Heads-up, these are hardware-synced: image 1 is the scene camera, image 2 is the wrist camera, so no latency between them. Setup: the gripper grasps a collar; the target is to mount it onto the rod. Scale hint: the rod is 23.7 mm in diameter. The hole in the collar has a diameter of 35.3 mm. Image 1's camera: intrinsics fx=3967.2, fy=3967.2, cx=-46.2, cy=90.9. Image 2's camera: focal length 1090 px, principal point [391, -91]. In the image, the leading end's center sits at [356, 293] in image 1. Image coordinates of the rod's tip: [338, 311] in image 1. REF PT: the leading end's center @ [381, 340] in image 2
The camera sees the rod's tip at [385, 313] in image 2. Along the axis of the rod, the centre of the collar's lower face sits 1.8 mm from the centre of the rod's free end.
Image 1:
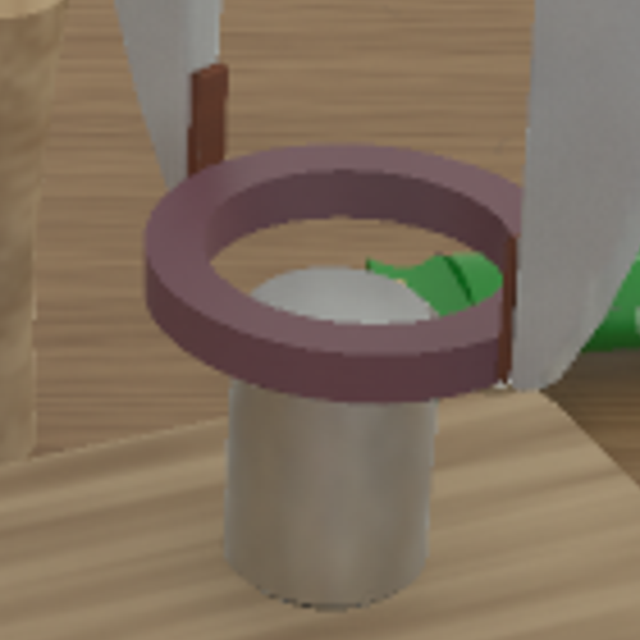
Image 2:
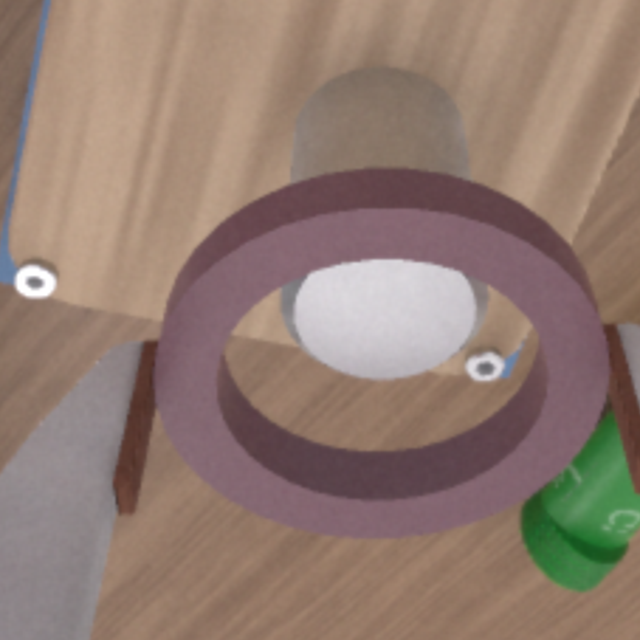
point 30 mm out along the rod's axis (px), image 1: [352, 74]
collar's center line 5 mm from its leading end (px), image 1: [358, 254]
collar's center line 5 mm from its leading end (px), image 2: [382, 377]
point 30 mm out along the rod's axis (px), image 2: [393, 575]
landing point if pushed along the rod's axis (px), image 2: [381, 328]
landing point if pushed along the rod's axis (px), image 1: [355, 307]

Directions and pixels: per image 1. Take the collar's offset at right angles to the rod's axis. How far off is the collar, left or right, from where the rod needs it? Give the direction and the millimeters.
2 mm right

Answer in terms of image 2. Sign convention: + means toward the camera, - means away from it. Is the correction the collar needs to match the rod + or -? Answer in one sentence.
The correction is +.

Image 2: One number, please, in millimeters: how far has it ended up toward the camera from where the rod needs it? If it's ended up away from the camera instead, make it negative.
-2 mm
